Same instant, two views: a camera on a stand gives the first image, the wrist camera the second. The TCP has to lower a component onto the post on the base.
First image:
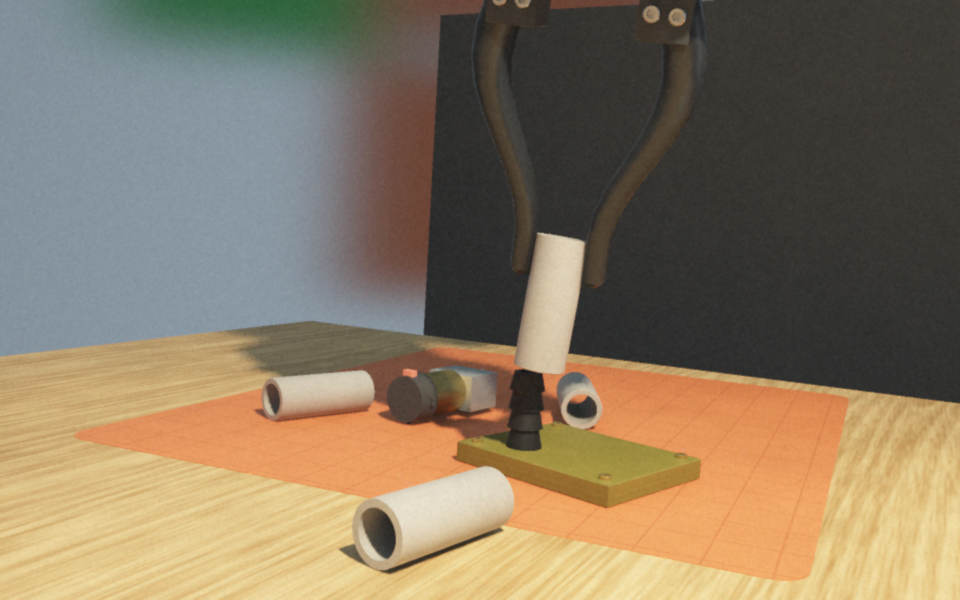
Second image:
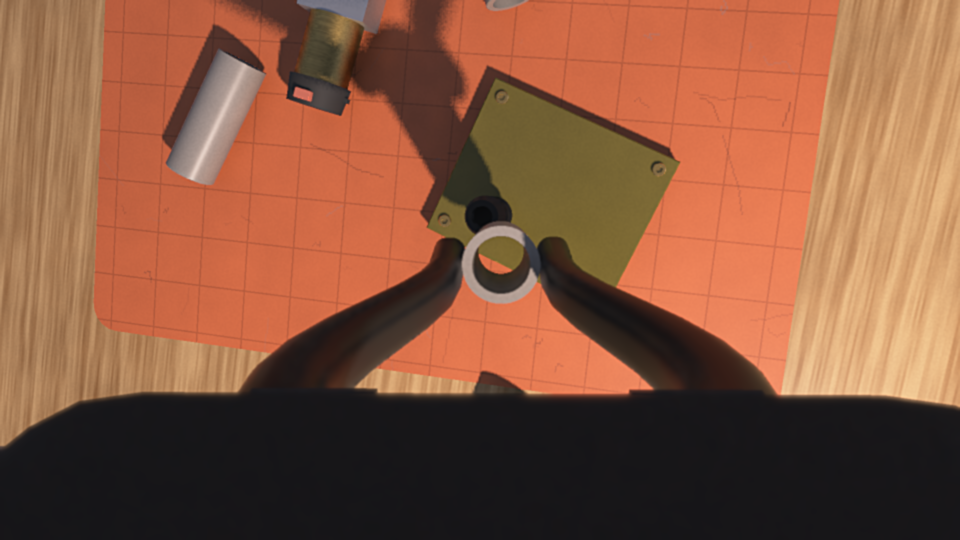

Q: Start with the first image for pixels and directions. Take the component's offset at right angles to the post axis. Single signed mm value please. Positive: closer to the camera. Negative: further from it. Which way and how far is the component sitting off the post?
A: 12.0
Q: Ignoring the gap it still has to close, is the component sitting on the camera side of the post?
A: Yes
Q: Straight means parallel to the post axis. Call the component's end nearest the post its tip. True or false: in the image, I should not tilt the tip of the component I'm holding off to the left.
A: True
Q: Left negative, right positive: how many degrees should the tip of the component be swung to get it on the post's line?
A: 7°
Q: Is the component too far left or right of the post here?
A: right
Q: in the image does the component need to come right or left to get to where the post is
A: left
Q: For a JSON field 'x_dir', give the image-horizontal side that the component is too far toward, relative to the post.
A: right
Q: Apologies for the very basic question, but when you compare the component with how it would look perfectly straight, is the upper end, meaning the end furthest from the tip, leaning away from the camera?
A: No
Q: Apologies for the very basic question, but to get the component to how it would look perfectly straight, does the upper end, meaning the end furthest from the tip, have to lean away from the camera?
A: Yes
